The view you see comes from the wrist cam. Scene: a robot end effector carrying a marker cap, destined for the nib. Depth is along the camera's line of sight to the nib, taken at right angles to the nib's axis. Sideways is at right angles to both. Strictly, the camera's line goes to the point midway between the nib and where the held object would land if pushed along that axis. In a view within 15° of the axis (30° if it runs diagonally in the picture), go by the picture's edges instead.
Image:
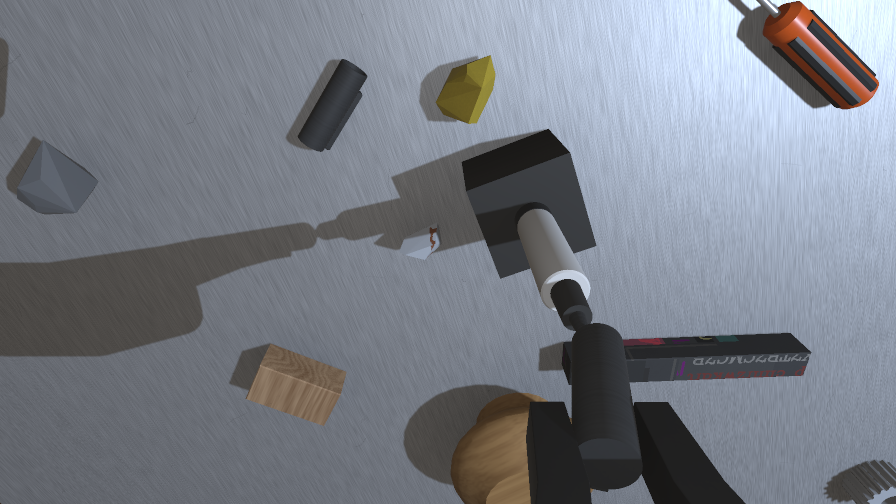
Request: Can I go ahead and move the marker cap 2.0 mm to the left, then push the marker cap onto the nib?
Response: Not yet. Tilt the marker cap's rear end 12° to the right and 7° away from the viewer, pivoting on its leading end. Then make that move, and push it straight on.
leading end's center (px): (597, 343)
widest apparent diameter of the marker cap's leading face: 52 px
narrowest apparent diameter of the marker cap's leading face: 41 px
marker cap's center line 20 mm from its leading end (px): (600, 392)
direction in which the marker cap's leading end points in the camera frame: [0.22, -0.41, 0.88]
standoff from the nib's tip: 3.5 mm
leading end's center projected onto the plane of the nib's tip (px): (593, 335)
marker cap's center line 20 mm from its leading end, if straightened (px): (621, 395)
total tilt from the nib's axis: 14°
